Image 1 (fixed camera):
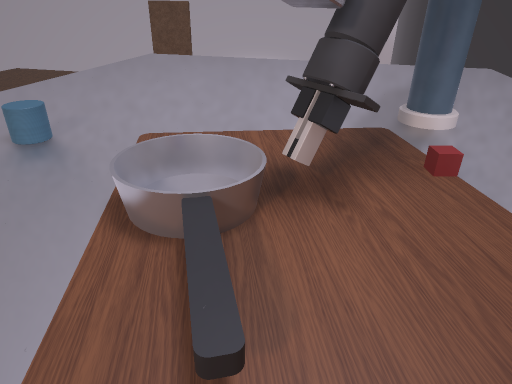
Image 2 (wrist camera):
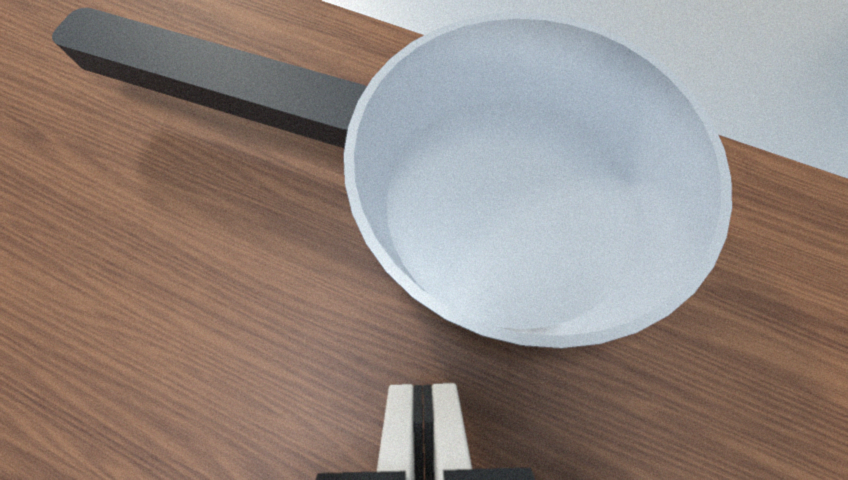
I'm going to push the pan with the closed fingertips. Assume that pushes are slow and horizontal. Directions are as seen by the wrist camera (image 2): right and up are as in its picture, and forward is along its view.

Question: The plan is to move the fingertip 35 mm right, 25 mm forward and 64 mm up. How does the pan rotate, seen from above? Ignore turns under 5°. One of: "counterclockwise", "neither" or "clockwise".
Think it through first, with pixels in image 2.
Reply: The push goes from [423, 418] to [521, 204].
In image 2, it goes mostly up.
The center of mass is at [491, 182]. Projected to the push's height, it's at [501, 151].
The push's line passes right of the center of mass.
Pushing up, right of the center of mass, turns it counterclockwise.
Answer: counterclockwise

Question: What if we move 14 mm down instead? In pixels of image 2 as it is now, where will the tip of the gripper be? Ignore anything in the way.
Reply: [423, 467]
